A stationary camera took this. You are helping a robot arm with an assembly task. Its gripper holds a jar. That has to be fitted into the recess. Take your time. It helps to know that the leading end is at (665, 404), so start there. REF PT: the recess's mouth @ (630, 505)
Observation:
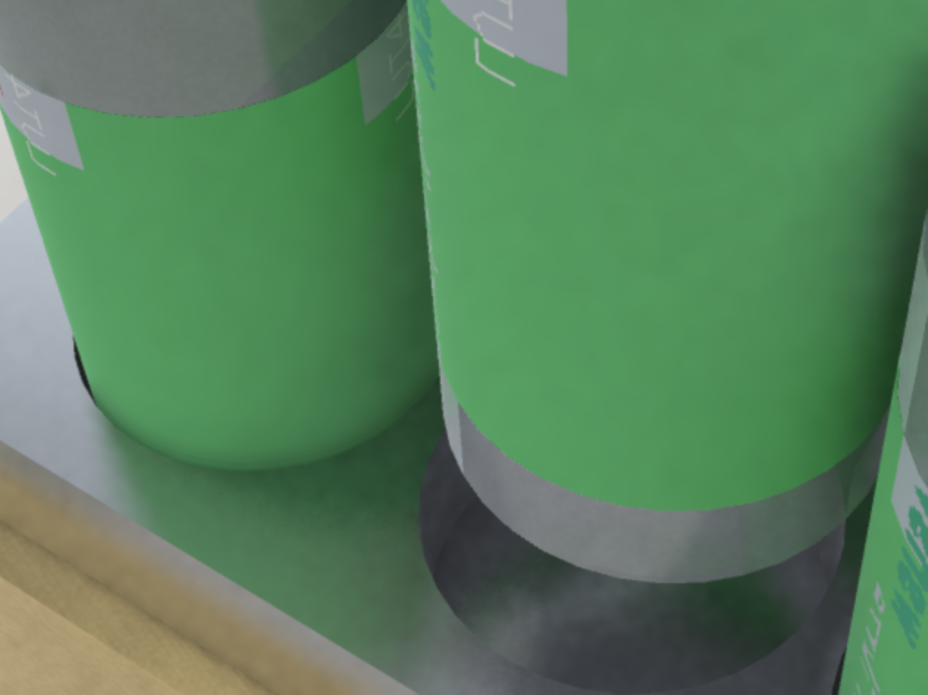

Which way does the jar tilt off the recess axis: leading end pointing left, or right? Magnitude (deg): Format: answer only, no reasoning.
Left, 1°

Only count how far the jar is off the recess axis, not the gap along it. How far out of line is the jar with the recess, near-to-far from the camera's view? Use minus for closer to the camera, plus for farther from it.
-1 mm

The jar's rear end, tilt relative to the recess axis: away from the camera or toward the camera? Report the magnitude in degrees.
0°

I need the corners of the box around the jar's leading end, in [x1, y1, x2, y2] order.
[462, 252, 871, 576]

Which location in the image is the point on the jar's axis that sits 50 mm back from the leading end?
(684, 73)

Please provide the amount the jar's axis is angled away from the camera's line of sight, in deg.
37°

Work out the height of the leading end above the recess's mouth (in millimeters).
22 mm

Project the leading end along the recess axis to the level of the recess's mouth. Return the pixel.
(661, 516)

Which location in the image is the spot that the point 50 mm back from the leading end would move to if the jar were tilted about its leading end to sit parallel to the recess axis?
(678, 75)
